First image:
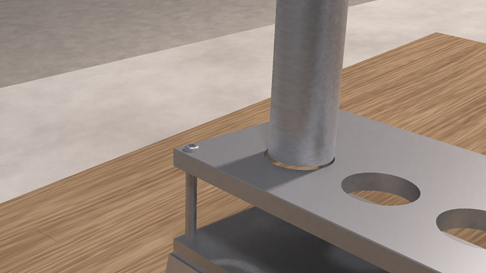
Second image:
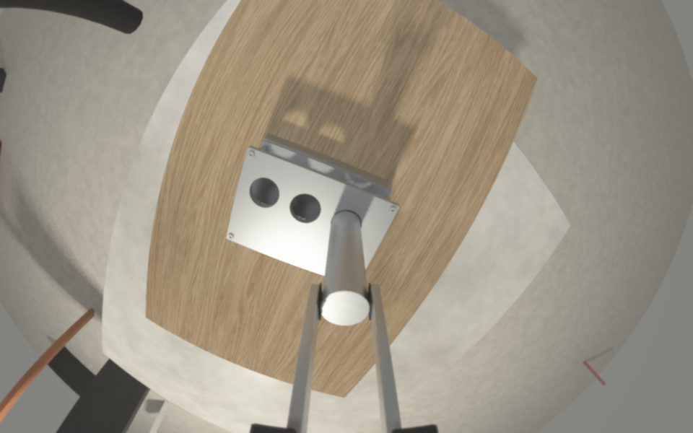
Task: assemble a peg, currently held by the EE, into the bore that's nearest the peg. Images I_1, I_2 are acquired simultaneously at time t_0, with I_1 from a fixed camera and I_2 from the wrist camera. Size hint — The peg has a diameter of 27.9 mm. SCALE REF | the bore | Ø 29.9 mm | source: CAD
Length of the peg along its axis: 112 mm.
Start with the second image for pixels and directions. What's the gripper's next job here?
It's lined up and straight, so guide it straight in.
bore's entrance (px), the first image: (299, 156)
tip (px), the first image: (300, 153)
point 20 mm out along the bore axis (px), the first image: (302, 111)
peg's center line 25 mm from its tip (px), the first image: (305, 97)
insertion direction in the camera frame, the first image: [-0.04, 0.94, 0.35]
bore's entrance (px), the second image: (346, 224)
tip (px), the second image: (345, 224)
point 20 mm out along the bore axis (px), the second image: (346, 234)
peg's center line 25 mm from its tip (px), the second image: (345, 237)
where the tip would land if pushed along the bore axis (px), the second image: (345, 224)
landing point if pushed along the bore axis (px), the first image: (300, 156)

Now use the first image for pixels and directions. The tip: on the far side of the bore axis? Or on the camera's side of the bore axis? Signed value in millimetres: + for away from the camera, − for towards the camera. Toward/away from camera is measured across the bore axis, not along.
-0.3
